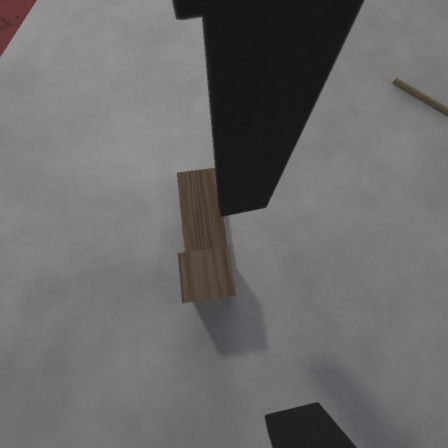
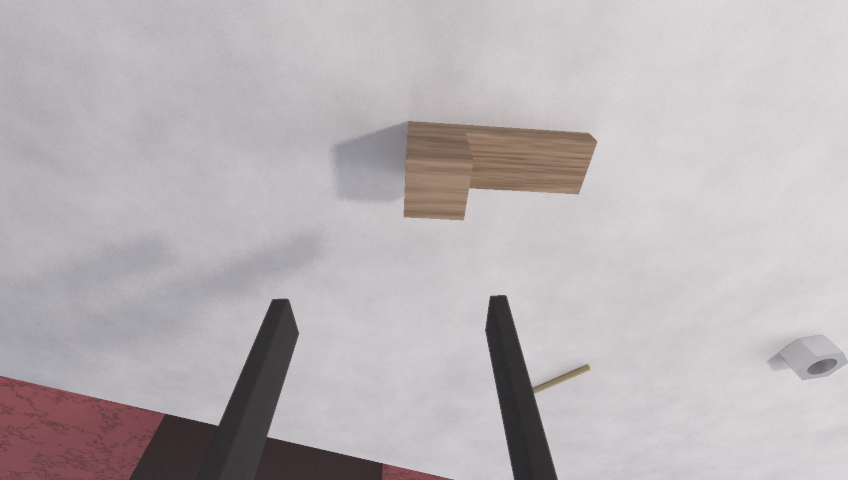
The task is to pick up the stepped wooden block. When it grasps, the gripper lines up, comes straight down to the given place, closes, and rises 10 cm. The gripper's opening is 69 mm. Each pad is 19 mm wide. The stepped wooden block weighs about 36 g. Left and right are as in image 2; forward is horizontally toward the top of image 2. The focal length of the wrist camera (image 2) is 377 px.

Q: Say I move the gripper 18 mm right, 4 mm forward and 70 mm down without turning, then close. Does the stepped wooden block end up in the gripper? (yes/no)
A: yes
